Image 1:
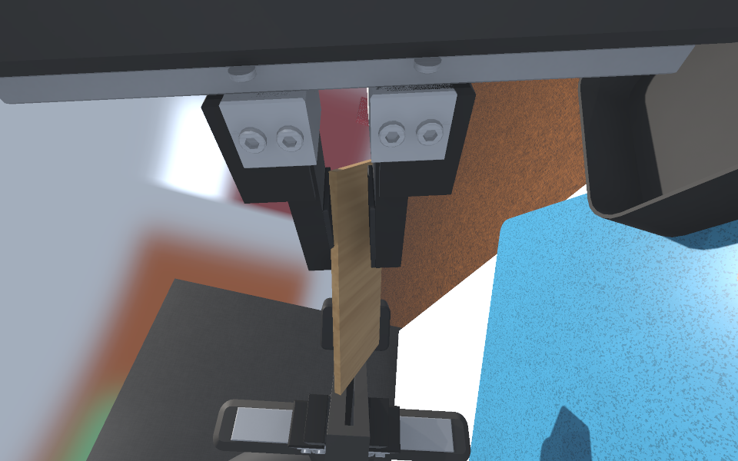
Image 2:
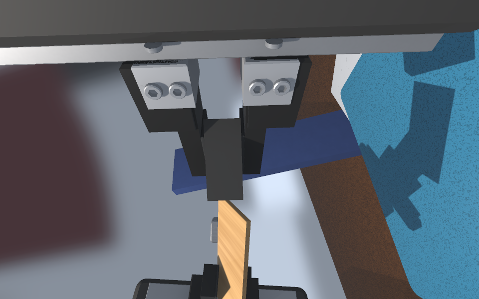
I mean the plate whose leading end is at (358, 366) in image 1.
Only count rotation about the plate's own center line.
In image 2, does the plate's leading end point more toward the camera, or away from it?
Toward
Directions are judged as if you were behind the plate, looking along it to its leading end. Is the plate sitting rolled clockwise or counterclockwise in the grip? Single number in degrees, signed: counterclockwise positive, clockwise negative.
-29
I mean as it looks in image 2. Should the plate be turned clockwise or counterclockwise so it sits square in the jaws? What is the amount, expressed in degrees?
Clockwise, 29°
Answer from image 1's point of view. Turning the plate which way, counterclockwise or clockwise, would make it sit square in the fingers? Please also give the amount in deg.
Counterclockwise, 29°
